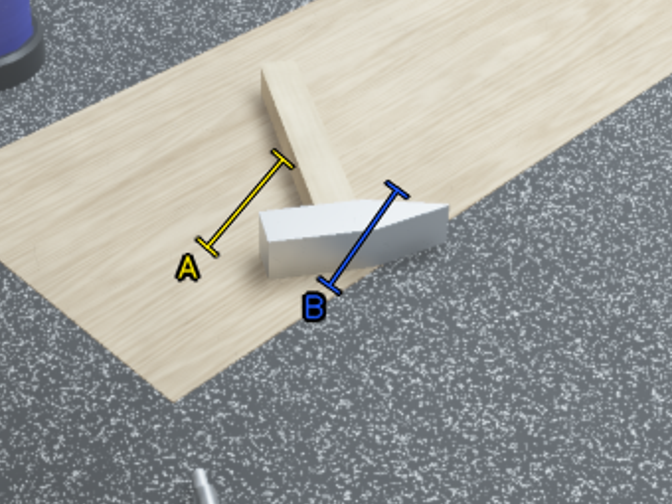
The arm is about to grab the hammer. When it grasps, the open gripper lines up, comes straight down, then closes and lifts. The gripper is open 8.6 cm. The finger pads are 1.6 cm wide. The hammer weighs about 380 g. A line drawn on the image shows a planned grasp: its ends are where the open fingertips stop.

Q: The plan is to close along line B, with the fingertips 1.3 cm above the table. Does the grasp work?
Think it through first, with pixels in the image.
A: Open fingertips: (329, 285) and (397, 189)
Way in: clear.
The fingers overlap it by 1.1 cm from their tips.
Width at the pads: 3.6 cm
Once gripped, the pads press on it about 5° from head-on.
Weight: about 380 g
Center of mass: (334, 226), 1.6 cm horizontally from the middle of where it's gripped
The pads can hold that.
Answer: Yes.
